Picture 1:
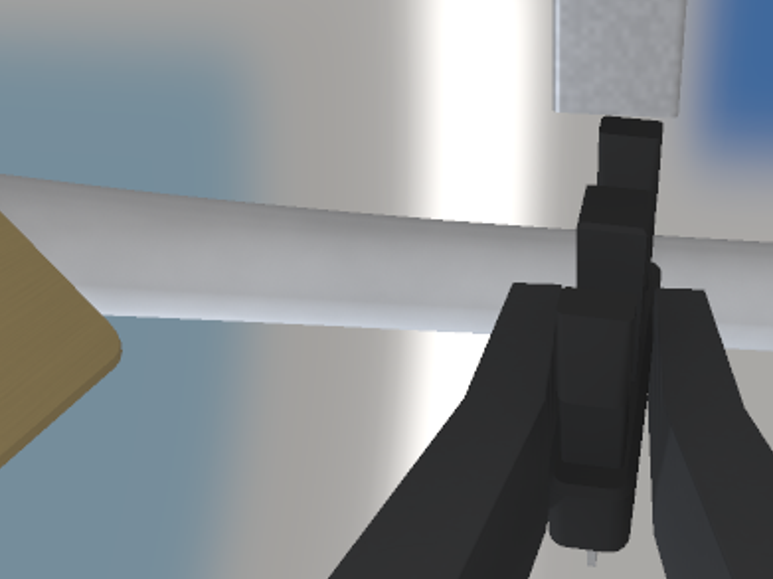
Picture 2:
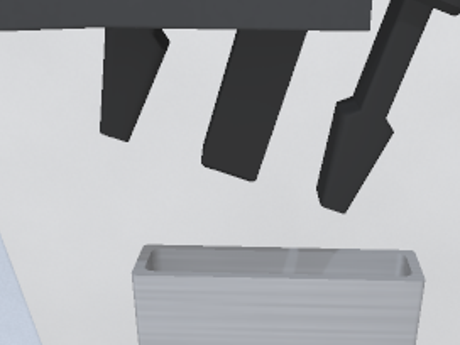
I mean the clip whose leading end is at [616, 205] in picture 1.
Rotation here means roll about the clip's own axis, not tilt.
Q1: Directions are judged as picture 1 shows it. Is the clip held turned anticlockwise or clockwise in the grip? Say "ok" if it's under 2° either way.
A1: Clockwise
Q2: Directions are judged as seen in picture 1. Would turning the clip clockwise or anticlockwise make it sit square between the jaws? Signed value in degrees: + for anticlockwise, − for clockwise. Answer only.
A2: 6.0
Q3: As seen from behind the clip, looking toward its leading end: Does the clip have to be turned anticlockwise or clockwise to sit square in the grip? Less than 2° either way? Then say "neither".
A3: Clockwise
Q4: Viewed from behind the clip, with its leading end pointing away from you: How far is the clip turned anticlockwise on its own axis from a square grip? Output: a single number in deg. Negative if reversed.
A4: 6.0
